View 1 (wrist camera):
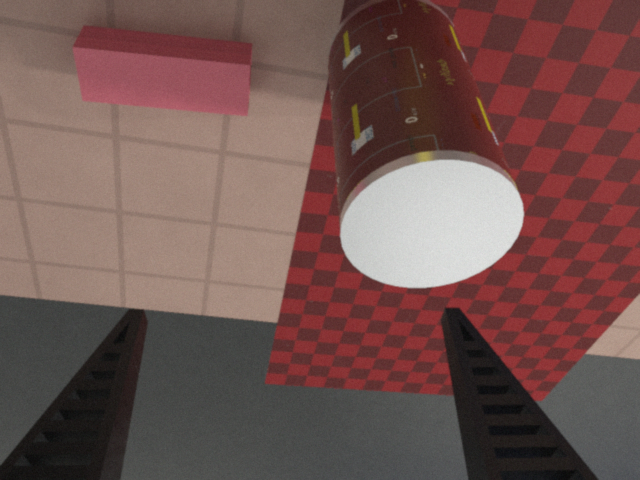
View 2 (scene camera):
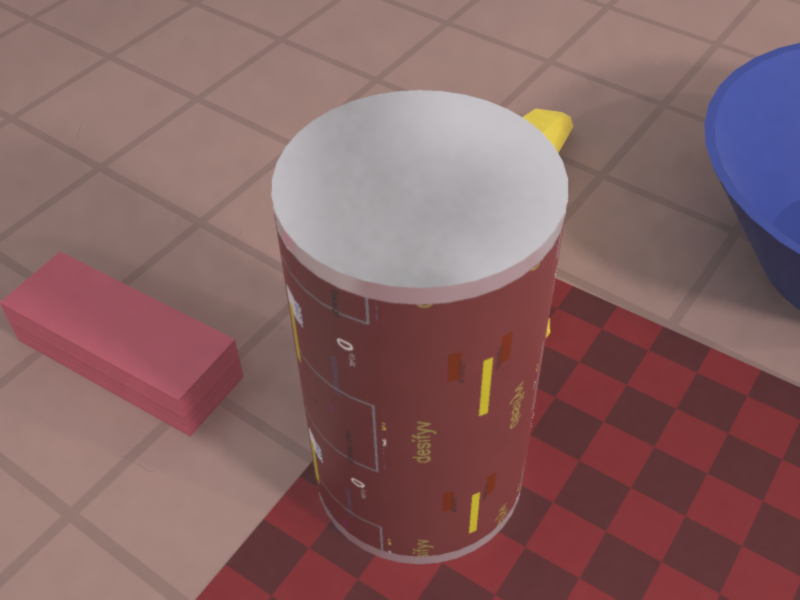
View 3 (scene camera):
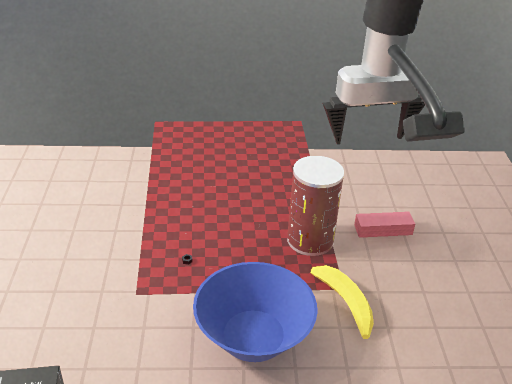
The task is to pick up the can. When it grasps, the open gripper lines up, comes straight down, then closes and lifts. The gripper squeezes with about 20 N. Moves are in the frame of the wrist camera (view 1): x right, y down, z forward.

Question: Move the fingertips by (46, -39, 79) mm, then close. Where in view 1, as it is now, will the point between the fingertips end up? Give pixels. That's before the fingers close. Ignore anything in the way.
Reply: (422, 190)

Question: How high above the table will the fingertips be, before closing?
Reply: 100 mm

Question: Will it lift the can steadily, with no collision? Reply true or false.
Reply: true

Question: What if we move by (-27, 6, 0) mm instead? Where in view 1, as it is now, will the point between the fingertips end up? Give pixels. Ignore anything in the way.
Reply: (191, 337)

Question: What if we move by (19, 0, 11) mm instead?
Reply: (365, 310)

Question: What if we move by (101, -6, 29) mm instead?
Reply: (629, 283)

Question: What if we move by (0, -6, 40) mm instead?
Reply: (300, 281)
